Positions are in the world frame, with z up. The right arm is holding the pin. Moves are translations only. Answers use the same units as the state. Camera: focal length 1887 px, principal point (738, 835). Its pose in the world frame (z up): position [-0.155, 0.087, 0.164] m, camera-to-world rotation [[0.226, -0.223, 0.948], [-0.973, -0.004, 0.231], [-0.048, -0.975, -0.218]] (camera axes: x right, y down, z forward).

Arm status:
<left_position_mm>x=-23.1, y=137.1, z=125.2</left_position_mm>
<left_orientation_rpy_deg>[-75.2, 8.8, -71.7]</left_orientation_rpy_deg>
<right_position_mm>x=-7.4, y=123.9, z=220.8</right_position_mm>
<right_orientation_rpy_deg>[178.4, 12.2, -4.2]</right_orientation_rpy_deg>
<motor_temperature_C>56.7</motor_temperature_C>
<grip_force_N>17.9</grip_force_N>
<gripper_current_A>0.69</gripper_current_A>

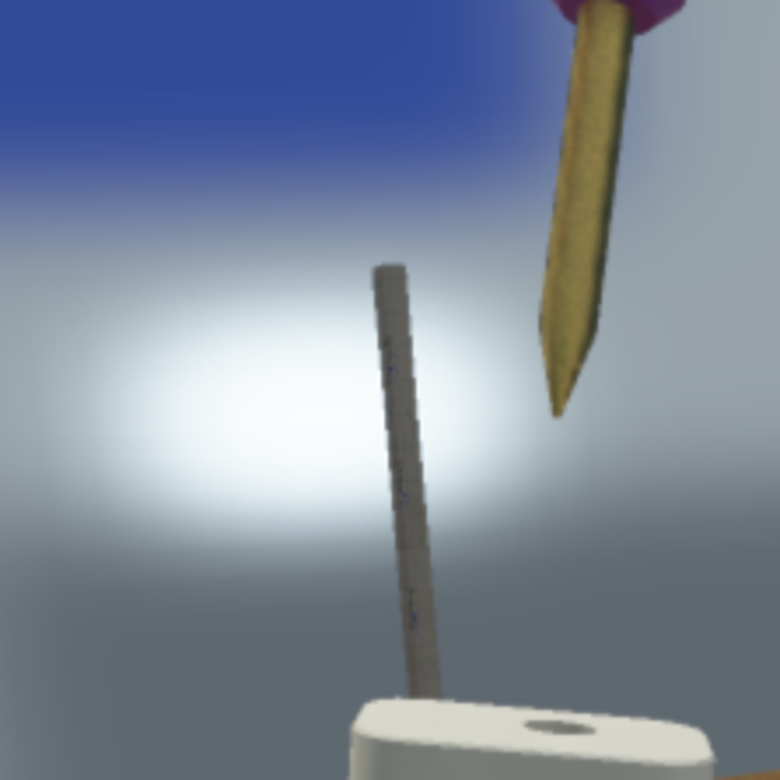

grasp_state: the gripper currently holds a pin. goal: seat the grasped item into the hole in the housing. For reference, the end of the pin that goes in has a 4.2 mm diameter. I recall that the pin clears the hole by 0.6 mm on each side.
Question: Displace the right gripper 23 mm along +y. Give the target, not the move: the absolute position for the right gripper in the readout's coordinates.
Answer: x=-7.4, y=146.9, z=220.8
